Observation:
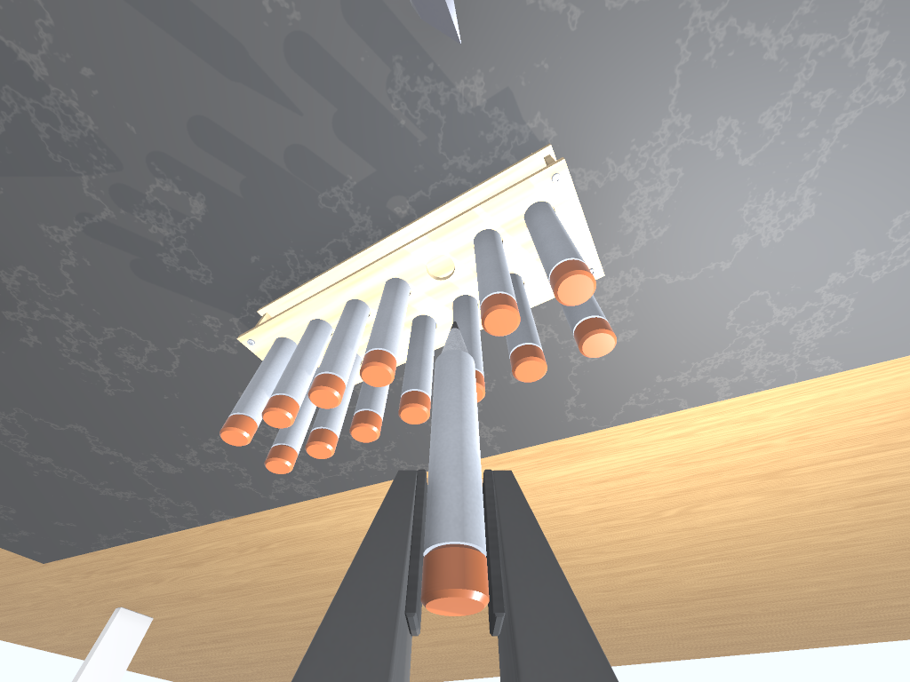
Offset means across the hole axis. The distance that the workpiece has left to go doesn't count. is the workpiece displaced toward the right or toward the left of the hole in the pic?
toward the right
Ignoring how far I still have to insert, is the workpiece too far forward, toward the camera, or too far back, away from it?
It's too far forward.
